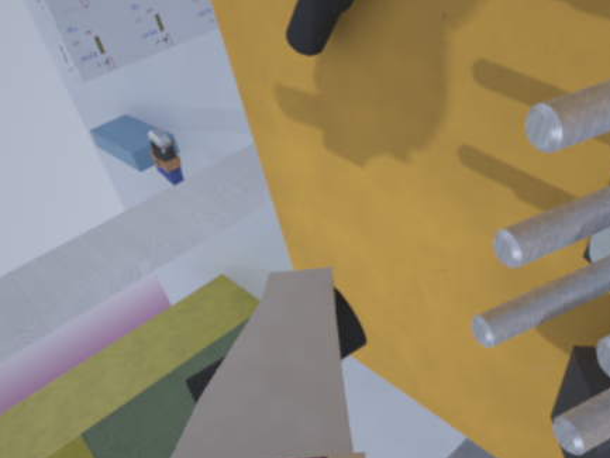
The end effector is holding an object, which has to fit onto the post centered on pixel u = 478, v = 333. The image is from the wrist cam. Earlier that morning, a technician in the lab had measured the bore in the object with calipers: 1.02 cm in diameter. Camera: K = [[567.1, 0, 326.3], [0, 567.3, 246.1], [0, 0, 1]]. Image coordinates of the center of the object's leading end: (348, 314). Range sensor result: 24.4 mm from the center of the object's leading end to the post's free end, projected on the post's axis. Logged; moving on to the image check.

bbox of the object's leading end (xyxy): [329, 284, 367, 344]
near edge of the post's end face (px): (484, 331)
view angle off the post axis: 63°
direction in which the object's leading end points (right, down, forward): [0.85, -0.49, 0.22]
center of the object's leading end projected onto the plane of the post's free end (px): (415, 286)

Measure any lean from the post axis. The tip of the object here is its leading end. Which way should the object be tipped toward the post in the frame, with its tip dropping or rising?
dropping

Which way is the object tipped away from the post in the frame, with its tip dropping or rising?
rising

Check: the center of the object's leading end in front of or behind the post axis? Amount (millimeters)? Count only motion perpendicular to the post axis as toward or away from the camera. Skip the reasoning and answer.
behind, 26.1 mm

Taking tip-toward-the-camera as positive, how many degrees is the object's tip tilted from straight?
5 degrees

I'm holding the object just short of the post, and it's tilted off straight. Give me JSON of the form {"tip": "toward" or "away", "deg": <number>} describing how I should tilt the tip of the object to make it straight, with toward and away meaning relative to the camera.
{"tip": "away", "deg": 5}
